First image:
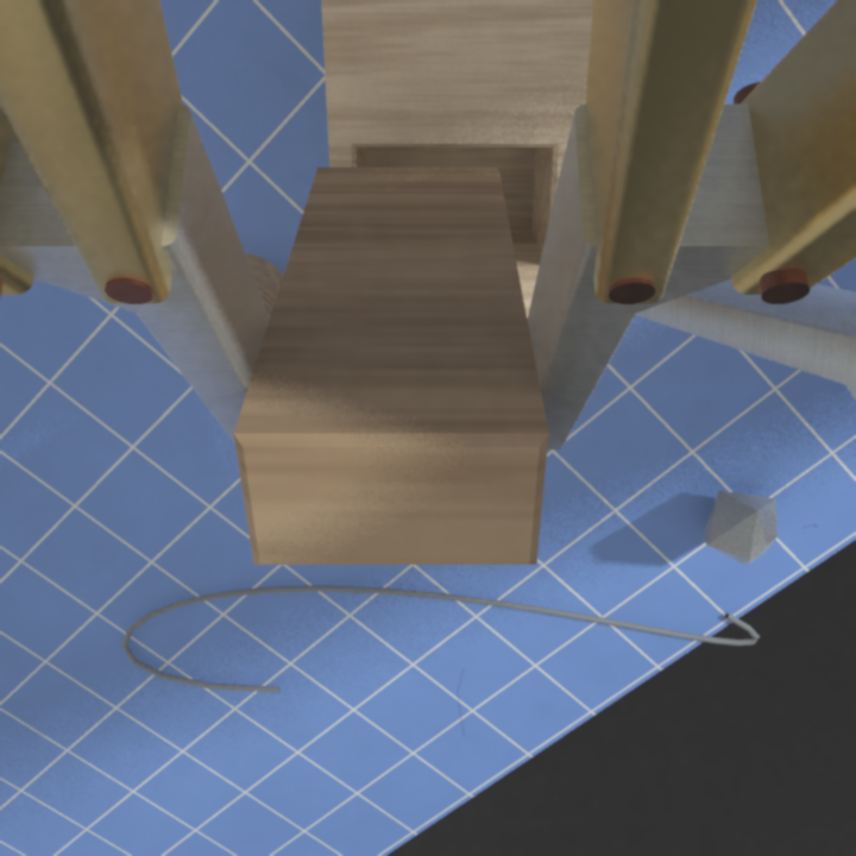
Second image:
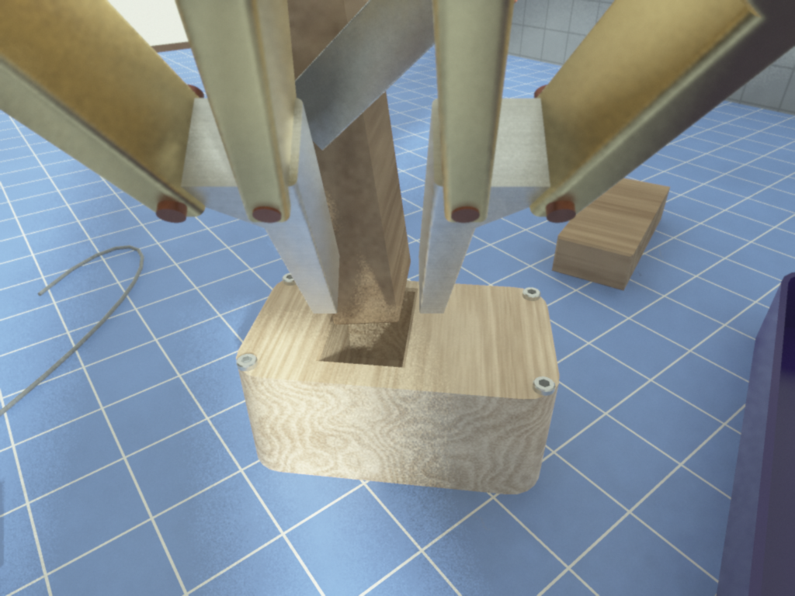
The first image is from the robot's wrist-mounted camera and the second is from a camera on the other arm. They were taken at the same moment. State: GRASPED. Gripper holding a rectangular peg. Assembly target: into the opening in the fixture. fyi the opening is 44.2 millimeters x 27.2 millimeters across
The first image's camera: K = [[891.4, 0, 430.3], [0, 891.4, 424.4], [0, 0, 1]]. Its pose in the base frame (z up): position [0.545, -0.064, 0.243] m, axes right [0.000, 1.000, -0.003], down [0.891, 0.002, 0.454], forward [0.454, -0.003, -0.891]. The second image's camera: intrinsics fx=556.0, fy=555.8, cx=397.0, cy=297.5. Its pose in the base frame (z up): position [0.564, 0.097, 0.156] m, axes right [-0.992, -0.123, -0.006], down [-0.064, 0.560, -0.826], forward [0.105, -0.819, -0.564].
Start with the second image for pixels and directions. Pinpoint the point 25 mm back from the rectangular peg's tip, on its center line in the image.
(363, 232)
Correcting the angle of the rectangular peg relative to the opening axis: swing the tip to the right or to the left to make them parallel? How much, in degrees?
8° left
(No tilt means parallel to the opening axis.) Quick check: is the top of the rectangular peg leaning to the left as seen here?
Yes.
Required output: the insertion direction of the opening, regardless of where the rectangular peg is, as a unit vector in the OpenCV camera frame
[0.01, 0.83, 0.56]
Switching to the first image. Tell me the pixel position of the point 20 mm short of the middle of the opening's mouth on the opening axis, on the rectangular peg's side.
(456, 232)
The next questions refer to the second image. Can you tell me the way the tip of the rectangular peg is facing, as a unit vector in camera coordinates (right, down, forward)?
[0.14, 0.83, 0.55]
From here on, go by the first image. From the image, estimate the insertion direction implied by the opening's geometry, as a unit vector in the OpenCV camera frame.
[0.00, -0.45, 0.89]
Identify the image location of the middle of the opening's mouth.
(454, 209)
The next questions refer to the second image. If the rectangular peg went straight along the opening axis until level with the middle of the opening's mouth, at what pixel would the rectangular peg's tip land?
(376, 304)
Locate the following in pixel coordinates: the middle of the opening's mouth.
(371, 321)
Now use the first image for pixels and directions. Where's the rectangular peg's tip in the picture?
(408, 214)
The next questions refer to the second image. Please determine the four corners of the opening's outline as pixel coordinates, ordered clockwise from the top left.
(345, 285), (415, 289), (402, 365), (318, 358)
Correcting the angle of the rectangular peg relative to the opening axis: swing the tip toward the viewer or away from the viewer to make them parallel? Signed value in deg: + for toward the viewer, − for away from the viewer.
-1
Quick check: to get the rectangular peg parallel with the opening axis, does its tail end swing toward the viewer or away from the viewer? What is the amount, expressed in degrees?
1° toward
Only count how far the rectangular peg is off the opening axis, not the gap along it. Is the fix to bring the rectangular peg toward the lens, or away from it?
Toward the lens, 10 mm.
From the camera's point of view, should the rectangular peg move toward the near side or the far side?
Toward the near side.
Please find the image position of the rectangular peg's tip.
(375, 293)
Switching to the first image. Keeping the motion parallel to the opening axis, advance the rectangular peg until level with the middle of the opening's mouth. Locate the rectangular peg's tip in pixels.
(409, 208)
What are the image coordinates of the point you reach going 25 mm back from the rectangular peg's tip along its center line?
(406, 260)
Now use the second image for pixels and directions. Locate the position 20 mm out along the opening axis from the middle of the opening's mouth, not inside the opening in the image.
(369, 273)
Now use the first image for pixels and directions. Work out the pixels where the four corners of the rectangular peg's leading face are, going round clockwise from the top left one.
(324, 170), (492, 170), (489, 255), (329, 255)
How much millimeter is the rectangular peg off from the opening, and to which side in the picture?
10 mm to the left
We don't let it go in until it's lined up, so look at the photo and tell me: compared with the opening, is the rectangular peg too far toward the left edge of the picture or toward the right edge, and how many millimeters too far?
Toward the left edge, 10 mm
